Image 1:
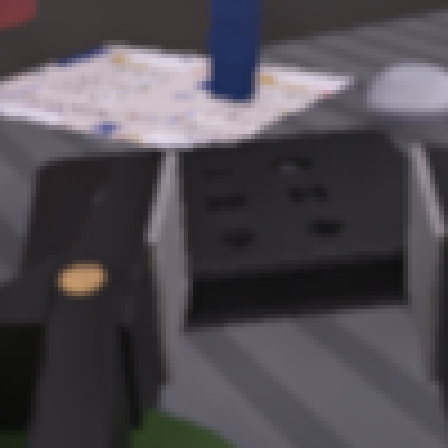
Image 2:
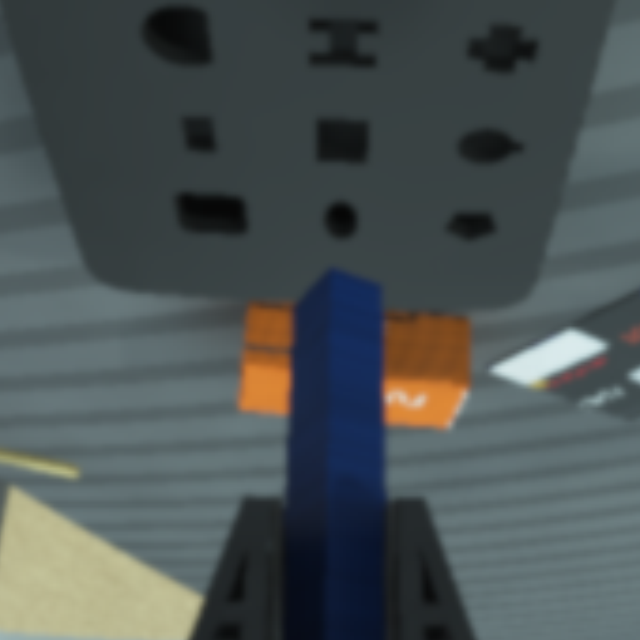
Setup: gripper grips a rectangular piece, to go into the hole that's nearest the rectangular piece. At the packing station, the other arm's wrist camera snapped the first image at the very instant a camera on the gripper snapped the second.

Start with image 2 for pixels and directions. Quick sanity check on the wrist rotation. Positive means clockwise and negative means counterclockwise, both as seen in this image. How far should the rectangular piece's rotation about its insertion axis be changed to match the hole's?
-30°

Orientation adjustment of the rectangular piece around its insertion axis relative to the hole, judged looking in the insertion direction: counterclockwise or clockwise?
counterclockwise

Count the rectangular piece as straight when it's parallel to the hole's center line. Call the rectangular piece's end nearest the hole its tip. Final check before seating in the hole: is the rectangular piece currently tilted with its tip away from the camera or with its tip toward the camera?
It is tilted with its tip 5° away from the camera.

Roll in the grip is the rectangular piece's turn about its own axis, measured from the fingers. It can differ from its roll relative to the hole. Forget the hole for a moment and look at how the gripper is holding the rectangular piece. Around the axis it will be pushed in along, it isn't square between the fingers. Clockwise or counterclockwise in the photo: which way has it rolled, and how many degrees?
clockwise, 30 degrees

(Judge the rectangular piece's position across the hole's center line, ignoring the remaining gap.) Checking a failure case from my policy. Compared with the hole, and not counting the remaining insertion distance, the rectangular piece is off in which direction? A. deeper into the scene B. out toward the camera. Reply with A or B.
B

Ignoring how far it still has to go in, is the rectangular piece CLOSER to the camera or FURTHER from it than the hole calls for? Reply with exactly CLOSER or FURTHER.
CLOSER

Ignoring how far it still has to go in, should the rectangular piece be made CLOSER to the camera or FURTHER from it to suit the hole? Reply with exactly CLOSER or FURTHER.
FURTHER

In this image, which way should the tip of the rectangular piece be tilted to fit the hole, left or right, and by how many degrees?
Right, 2 degrees

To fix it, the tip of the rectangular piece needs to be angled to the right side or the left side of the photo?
It needs to be angled to the right side.

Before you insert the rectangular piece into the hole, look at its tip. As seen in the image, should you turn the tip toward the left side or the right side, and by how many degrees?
The right side, 2 degrees
